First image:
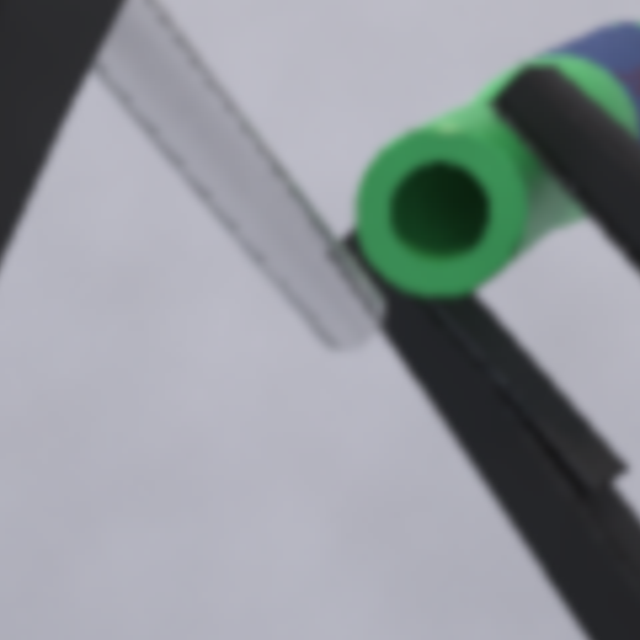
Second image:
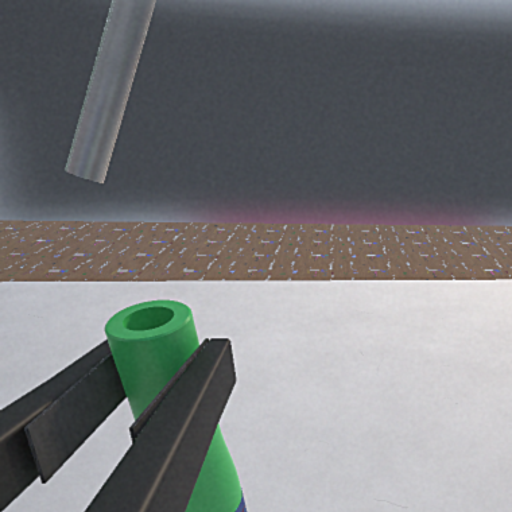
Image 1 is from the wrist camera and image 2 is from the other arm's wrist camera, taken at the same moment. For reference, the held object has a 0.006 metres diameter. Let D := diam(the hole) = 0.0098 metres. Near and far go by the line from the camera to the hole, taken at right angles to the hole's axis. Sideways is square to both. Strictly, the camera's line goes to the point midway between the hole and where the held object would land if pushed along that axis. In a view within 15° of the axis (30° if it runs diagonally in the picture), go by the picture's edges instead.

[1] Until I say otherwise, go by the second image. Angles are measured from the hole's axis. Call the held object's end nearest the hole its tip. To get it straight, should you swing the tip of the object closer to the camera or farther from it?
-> farther
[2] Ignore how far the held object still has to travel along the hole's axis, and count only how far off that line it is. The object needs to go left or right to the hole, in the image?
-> Right
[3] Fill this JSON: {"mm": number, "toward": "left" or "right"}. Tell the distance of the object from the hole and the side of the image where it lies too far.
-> {"mm": 3.6, "toward": "left"}
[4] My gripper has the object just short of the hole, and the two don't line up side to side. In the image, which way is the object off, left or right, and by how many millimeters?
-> Left, 3.6 mm
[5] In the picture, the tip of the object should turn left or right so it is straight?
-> right
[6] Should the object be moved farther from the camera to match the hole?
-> Yes
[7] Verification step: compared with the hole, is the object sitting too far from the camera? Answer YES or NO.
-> NO
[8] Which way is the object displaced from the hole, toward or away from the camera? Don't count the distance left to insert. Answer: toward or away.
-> toward
